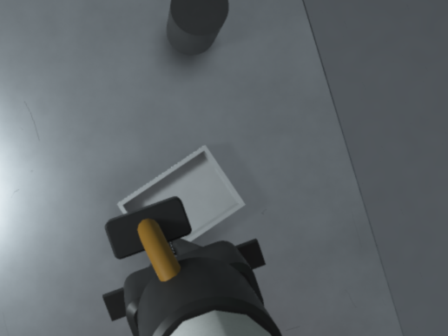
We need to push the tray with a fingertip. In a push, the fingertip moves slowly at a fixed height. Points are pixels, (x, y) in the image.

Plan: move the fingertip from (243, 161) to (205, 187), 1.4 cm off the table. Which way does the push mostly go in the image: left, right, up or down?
left

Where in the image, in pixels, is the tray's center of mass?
(180, 203)

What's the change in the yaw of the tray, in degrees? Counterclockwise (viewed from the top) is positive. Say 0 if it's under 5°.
0
